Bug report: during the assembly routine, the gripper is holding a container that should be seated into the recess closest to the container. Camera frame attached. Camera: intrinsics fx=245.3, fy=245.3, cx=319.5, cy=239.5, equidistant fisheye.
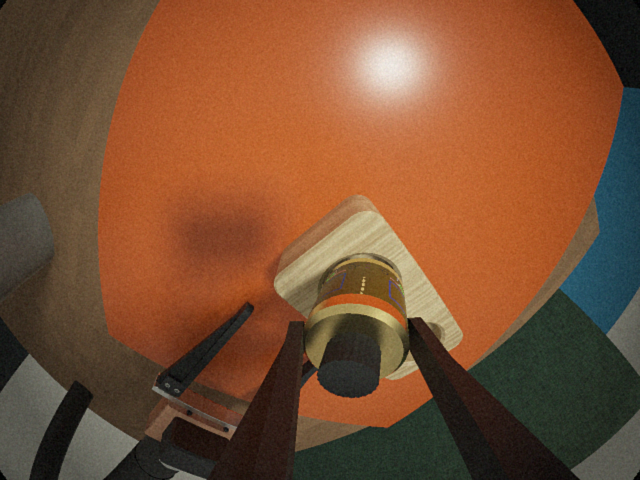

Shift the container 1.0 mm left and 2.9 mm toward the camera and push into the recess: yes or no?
No. That move goes the wrong way. Tilt the container's rear end 12 deg right and 9 deg away from the camera, pivoting on its leading end. Shift the container 1.0 mm left and 2.9 mm away from the camera. Then push it straight in.
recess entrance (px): [360, 291]
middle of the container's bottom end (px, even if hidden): [363, 293]
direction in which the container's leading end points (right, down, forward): [0.24, -0.32, 0.92]
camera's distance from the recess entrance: 11.8 cm
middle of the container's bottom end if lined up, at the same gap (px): [362, 298]
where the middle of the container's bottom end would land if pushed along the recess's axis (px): [361, 285]
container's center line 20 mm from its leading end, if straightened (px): [371, 323]
